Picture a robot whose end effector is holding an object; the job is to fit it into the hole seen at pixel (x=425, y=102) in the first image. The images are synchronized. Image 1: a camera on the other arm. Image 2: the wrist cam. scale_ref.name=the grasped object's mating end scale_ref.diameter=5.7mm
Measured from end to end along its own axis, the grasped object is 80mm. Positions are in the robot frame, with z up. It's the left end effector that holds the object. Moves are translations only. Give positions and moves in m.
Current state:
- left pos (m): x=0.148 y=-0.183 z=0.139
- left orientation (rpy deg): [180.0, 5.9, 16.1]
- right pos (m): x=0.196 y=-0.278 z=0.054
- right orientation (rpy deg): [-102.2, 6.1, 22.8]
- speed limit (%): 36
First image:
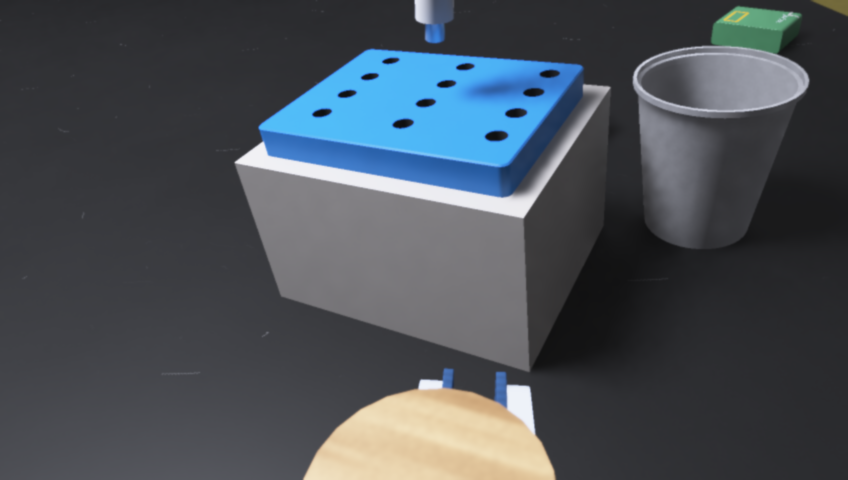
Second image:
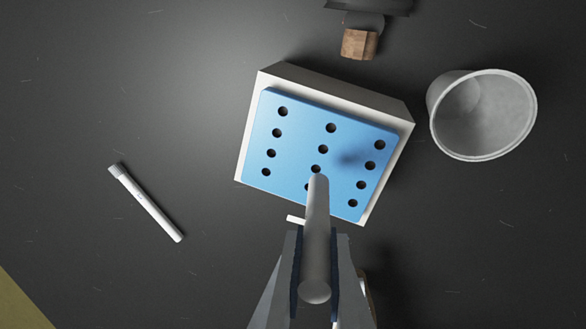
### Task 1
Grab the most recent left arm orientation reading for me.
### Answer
[180.0, 5.9, 16.1]

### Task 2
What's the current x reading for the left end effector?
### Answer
0.148

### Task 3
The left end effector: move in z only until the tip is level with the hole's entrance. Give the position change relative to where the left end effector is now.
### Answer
x=0.000 y=0.000 z=-0.018

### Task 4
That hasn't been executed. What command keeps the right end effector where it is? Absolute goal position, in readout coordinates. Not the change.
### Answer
x=0.196 y=-0.278 z=0.054
